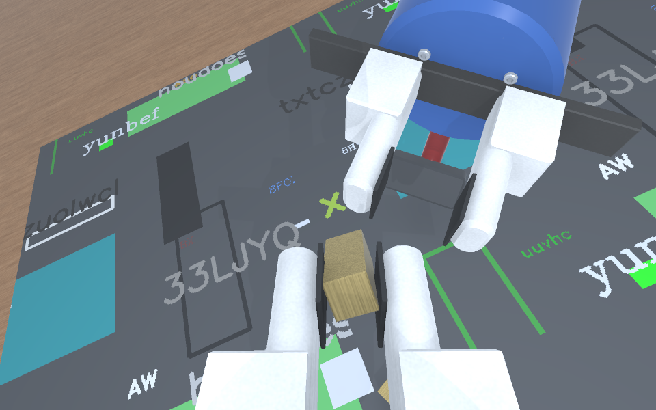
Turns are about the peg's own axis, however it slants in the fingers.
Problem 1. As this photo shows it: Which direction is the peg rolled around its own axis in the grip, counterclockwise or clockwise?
Counterclockwise

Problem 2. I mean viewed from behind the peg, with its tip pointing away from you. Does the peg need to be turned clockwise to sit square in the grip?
Yes

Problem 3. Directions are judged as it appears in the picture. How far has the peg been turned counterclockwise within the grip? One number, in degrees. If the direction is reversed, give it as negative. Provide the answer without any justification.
17

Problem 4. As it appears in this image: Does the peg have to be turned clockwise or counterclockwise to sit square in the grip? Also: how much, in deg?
17° clockwise
